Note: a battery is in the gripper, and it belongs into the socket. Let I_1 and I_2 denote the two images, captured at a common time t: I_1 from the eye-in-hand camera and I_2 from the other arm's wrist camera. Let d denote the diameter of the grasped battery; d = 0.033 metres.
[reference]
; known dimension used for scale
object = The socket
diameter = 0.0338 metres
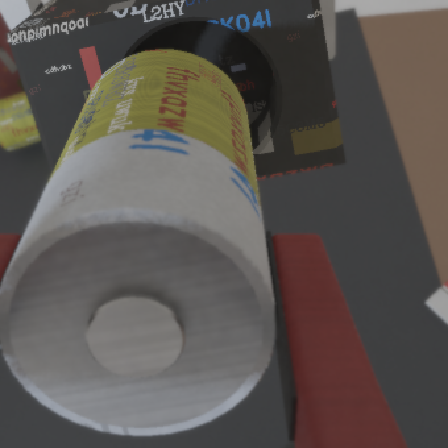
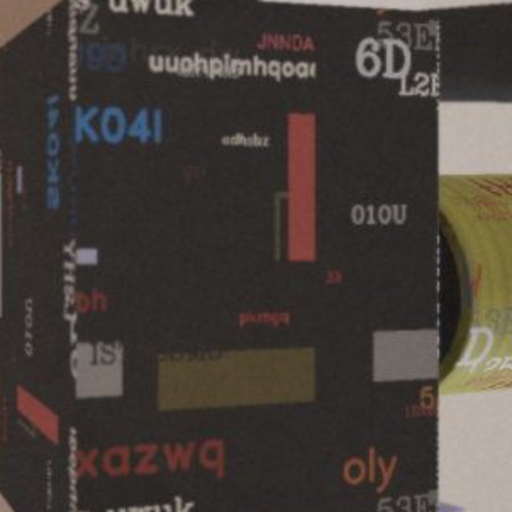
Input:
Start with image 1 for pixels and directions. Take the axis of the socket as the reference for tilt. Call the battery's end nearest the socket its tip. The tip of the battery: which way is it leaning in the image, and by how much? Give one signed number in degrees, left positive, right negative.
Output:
2°

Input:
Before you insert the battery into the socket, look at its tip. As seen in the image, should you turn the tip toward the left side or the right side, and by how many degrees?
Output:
The right side, 2 degrees

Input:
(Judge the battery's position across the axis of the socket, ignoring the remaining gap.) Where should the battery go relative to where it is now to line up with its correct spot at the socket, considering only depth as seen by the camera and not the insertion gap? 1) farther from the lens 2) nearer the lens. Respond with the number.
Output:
2

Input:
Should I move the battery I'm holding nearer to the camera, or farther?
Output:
I should move it nearer.

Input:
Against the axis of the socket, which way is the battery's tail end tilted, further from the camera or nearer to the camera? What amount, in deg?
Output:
1° further

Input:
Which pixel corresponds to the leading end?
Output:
[165, 128]

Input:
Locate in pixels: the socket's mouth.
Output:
[197, 100]

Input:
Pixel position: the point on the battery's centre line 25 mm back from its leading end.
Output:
[157, 187]

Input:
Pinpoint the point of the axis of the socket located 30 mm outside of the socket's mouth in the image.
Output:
[189, 159]

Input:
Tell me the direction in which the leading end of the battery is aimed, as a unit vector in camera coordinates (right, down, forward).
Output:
[0.00, -0.38, 0.93]

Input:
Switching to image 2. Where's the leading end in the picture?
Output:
[376, 286]

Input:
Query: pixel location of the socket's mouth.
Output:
[328, 244]

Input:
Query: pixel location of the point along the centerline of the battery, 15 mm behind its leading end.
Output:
[458, 281]

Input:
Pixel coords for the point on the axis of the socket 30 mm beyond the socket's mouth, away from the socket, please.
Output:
[500, 242]

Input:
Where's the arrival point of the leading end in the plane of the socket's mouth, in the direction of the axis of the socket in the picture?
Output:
[322, 287]

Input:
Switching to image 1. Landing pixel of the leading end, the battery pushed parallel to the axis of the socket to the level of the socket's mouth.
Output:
[169, 112]
